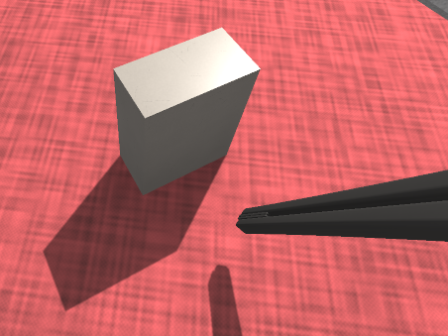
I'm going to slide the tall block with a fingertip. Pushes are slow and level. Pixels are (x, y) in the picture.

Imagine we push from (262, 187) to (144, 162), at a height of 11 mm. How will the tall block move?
It slides, and turns clockwise by about 25° (seen from above).

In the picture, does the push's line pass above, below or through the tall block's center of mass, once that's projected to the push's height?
Below it

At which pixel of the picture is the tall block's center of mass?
(178, 118)

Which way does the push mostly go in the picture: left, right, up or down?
left
